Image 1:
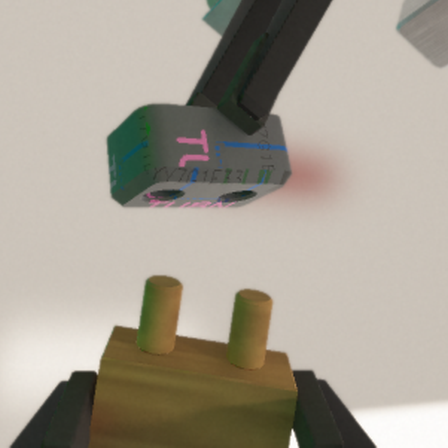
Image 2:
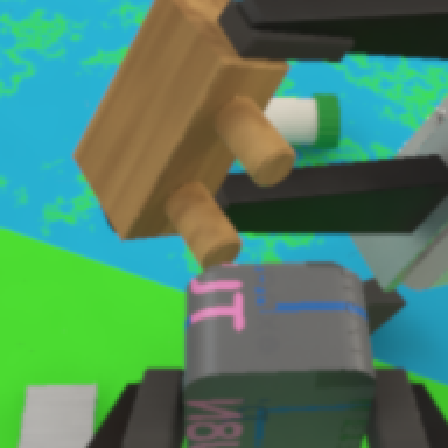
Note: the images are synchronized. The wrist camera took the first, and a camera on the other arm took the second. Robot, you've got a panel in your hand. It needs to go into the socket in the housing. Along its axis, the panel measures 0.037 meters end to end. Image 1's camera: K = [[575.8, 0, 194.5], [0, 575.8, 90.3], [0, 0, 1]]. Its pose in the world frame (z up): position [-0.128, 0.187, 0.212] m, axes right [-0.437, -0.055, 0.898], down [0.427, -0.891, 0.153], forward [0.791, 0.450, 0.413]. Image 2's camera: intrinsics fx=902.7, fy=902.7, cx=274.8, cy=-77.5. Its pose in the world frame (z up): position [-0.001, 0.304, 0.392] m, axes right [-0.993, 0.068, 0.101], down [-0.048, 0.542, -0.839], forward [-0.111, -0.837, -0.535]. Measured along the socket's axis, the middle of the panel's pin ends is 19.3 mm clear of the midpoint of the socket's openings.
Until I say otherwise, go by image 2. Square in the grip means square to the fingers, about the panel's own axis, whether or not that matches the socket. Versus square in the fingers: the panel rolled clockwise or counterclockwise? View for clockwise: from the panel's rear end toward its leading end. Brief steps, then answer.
Across its leading end, its midline runs from (213, 274) to (288, 151)
Square in the fingers, that would run from (215, 273) to (286, 151)
So it's rolled about 2° counterclockwise
So: Counterclockwise

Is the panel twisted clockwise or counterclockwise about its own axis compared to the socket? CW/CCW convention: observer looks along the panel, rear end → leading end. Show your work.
Across its leading end, its midline runs from (213, 274) to (288, 151)
Matched to the socket, that would run from (248, 261) to (252, 161)
So it's rolled about 31° counterclockwise
So: Counterclockwise

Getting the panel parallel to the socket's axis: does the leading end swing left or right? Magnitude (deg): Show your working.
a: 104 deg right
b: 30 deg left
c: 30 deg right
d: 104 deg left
Leading end at (250, 214)
30 mm back along its center line: (165, 97)
If it were straight, that would be at (244, 78)
The difference has a component of 78.6 px left
At about 5.29 px/mm, that's 78.6 / 5.29 = 14.9 mm
Its rear end leans asin(14.9 / 30) = 30° that way, so its leading end points right
So: b

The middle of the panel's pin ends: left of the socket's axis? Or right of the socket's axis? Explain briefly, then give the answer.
Leading end at (250, 214), socket at (267, 326)
Gap along the axis ≈ 19.3 mm
Pushed straight in, it lands at (254, 326)
Its miss has a component of 13.0 px left
Scale that way ≈ 6.72 px/mm
Offset = 13.0 / 6.72 = 1.9 mm
So: Left
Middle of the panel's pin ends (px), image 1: (209, 287)
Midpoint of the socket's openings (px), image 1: (201, 196)
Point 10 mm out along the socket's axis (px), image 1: (207, 241)
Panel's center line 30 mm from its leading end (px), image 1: (188, 427)
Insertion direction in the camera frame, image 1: [-0.13, -0.90, 0.41]
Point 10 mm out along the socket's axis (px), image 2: (264, 265)
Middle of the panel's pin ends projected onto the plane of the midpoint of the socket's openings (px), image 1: (197, 198)
